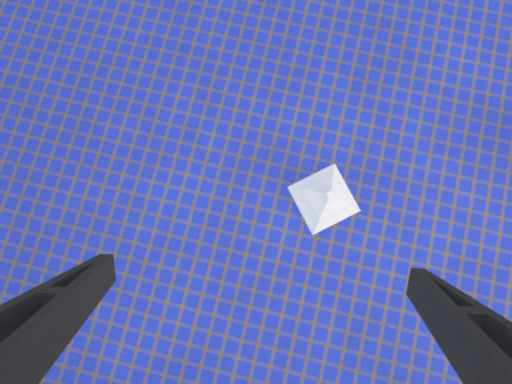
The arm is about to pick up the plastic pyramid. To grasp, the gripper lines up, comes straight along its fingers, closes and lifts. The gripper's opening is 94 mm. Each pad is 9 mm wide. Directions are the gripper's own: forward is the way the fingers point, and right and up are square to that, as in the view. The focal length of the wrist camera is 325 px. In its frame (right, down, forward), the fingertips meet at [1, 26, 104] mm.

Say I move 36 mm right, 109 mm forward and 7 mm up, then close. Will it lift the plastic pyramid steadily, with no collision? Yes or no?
No

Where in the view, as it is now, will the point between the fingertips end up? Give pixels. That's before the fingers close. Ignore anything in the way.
[321, 176]

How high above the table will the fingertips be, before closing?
15 mm
